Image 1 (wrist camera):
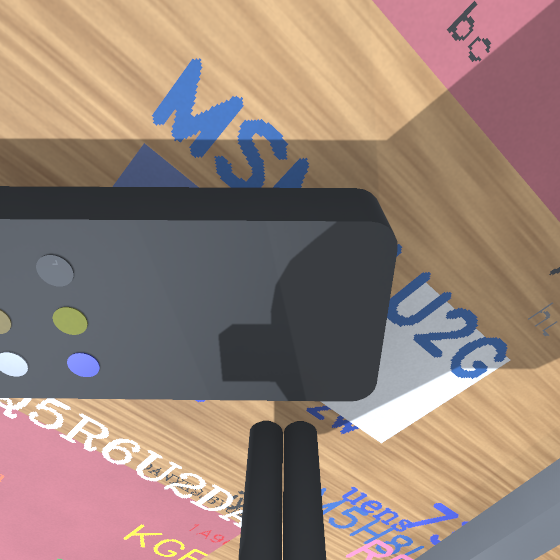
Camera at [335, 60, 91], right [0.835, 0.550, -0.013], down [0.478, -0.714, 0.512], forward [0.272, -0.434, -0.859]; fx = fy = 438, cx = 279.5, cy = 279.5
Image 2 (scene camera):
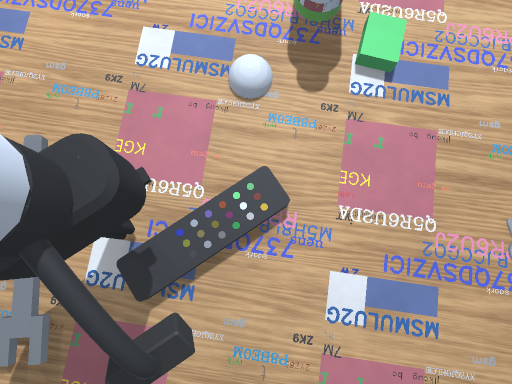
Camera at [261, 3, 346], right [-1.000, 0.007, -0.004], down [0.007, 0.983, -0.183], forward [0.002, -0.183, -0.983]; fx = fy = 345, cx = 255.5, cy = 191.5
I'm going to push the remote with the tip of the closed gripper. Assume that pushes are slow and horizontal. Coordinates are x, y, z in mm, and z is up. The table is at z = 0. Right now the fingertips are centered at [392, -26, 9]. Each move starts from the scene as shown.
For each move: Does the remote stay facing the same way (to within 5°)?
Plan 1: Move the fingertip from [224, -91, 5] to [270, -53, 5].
Yes
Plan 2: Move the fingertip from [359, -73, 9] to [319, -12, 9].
No
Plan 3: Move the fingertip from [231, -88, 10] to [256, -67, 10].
Yes
